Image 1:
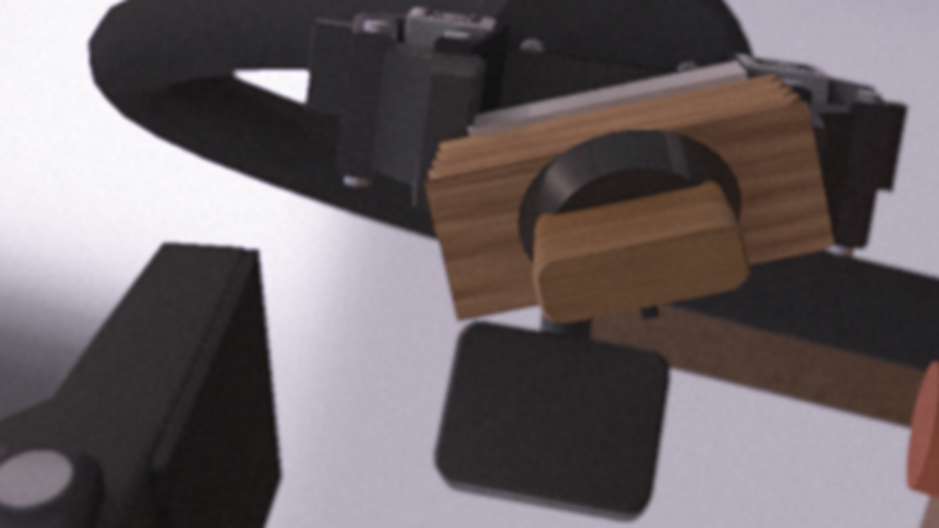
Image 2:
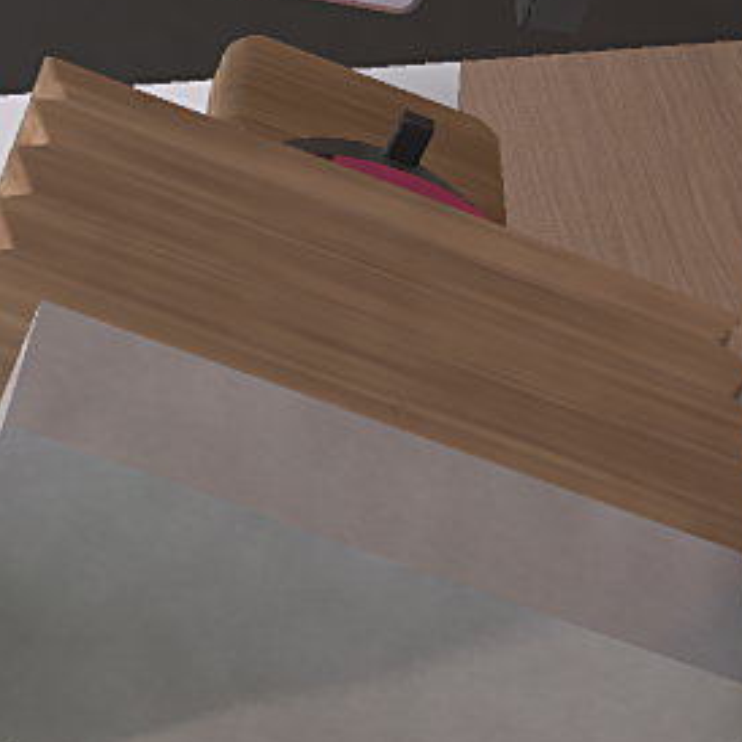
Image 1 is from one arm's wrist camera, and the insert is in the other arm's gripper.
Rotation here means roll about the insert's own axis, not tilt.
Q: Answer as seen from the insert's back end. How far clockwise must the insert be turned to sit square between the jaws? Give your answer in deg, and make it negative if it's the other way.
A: -20
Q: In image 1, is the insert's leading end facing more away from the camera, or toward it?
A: Toward
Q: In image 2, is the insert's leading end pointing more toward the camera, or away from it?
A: Away
